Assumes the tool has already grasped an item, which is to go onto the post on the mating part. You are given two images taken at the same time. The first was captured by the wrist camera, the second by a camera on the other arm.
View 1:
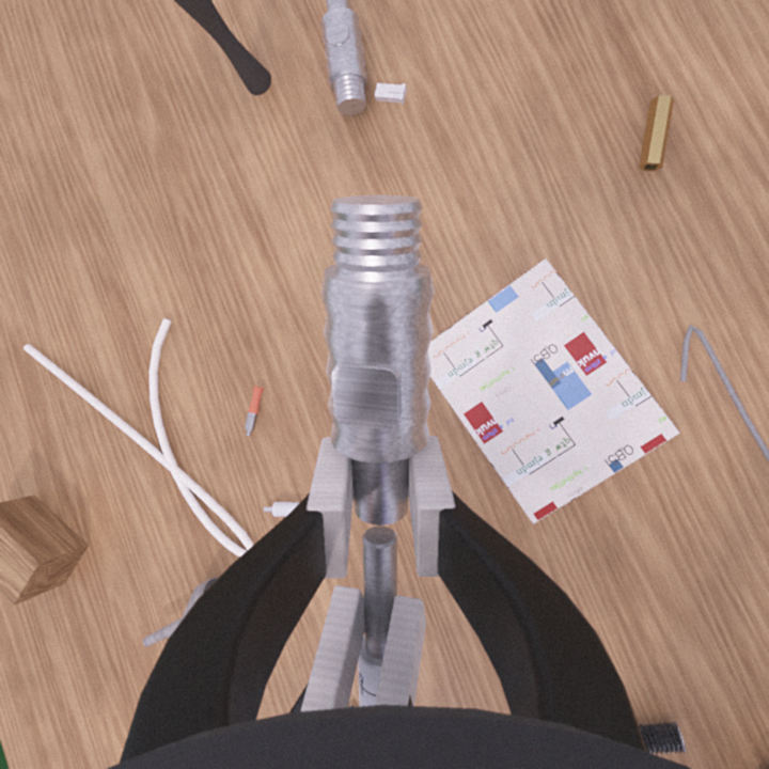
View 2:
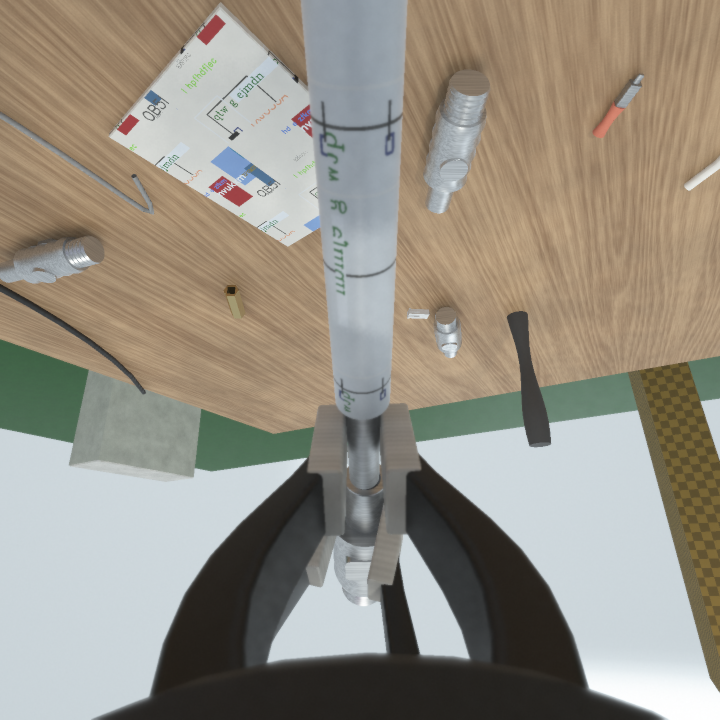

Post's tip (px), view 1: x=379, y=534
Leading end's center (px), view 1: x=381, y=507
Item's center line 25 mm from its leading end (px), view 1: x=379, y=433
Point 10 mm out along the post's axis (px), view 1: x=379, y=505
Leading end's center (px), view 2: x=365, y=477
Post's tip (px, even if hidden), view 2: x=364, y=477
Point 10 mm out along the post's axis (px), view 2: x=364, y=491
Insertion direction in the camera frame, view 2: [-0.02, -0.69, -0.72]
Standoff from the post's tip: 6.7 mm
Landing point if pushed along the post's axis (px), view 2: x=365, y=467
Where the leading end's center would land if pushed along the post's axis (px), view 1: x=381, y=526
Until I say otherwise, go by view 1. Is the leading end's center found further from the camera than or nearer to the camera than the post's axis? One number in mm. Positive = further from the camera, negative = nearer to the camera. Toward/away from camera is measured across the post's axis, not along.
3.9
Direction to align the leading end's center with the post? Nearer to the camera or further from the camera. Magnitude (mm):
Nearer, 3.9 mm
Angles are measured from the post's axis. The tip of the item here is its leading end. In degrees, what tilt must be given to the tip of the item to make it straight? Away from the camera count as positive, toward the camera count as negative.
-6°
